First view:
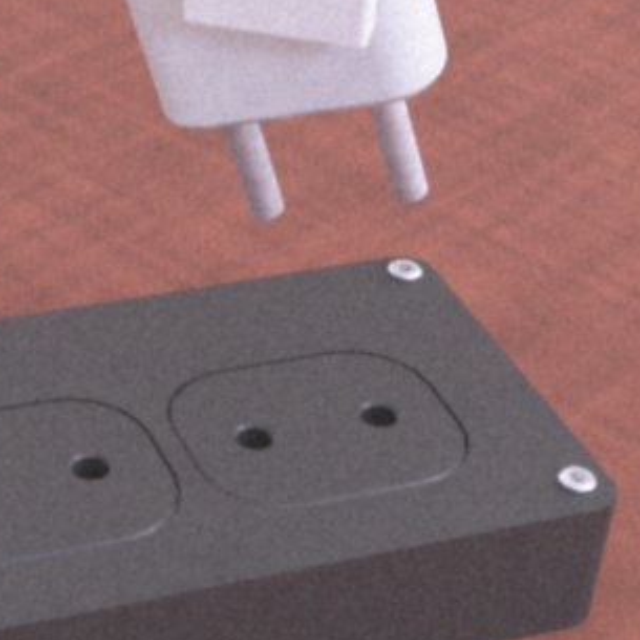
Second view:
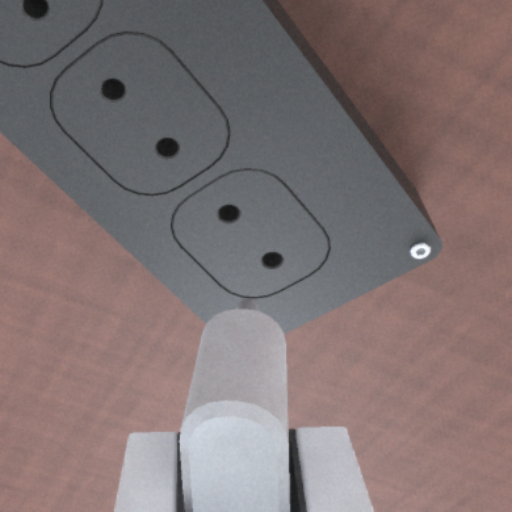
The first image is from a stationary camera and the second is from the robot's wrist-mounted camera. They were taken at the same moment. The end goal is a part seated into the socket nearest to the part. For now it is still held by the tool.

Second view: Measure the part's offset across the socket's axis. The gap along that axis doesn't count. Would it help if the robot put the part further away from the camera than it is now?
Yes
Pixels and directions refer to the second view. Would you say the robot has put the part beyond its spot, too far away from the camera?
No
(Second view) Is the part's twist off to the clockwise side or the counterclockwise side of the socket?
clockwise
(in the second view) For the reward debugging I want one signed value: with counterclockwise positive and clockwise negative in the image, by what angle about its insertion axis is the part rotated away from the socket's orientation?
-33.6°
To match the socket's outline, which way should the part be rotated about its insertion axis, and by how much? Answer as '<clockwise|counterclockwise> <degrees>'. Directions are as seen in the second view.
counterclockwise 33.6
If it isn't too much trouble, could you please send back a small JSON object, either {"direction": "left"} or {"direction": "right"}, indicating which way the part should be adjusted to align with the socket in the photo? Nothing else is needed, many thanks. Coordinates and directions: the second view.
{"direction": "right"}
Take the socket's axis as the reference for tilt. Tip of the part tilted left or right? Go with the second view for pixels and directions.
Right
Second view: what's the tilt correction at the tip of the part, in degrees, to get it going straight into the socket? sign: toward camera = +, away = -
+19.9°
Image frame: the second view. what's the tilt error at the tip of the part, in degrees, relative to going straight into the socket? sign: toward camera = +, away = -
-19.9°
